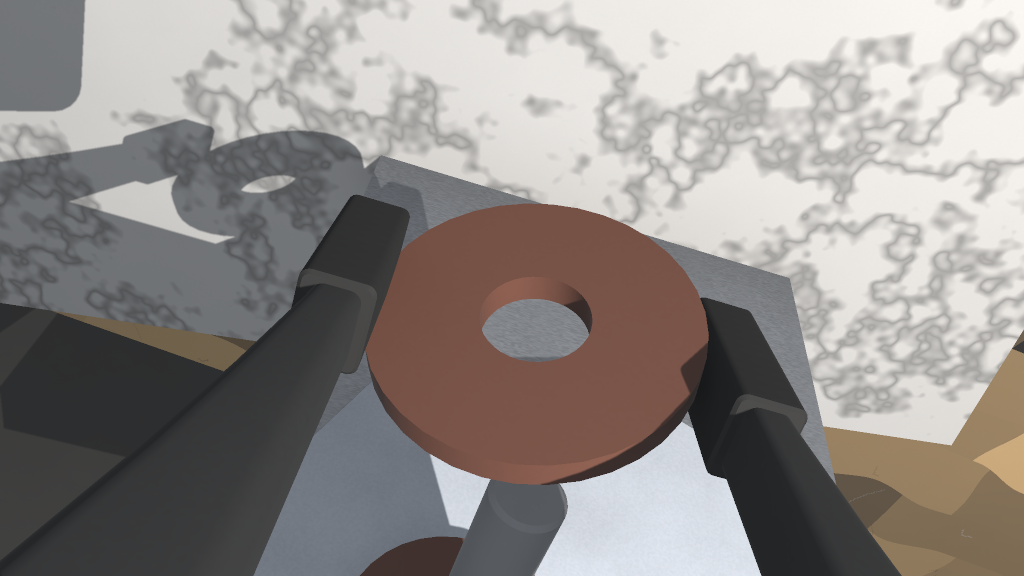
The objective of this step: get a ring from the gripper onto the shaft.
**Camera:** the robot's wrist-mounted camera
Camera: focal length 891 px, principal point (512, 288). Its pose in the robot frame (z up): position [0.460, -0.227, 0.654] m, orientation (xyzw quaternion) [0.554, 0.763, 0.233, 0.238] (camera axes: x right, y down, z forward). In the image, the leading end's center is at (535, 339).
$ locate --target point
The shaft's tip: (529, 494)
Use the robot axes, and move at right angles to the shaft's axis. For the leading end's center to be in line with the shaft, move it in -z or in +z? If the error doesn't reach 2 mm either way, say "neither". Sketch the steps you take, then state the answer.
Move right ≈ 9.4 mm, along [0.00, 0.98, 0.22]
Move away from the camera ≈ -0.4 mm, along [0.00, 0.22, -0.98]
z: 9.4 × 0.22 + -0.4 × -0.98 = 2.5 mm
So: +z
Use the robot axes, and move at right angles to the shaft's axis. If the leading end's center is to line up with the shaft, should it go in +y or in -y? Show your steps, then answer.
Move right ≈ 9.4 mm, along [0.00, 0.98, 0.22]
Move away from the camera ≈ -0.4 mm, along [0.00, 0.22, -0.98]
y: 9.4 × 0.98 + -0.4 × 0.22 = 9.1 mm
So: +y
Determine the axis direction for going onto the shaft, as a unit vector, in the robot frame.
[1.00, 0.00, 0.00]
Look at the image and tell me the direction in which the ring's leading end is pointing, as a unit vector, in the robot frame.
[0.96, 0.25, -0.15]
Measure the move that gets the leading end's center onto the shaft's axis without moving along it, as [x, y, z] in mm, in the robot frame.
[0.0, 9.1, 2.4]
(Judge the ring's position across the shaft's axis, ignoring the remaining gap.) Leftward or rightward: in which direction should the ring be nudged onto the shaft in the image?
Rightward
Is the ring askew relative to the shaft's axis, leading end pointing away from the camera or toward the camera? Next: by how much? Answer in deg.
12 degrees away
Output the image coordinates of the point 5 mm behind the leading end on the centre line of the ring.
(535, 317)
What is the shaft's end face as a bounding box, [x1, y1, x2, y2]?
[494, 464, 564, 525]
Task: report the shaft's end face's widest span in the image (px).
73
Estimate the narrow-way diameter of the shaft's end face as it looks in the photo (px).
57
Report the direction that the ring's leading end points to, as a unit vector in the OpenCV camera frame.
[-0.01, 0.68, 0.73]
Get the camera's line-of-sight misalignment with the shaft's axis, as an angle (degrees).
40
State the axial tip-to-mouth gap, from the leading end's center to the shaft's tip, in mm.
32.4
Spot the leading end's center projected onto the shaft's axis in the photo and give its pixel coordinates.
(591, 366)
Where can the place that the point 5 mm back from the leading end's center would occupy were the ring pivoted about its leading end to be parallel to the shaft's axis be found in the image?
(544, 315)
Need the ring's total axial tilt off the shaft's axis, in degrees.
17
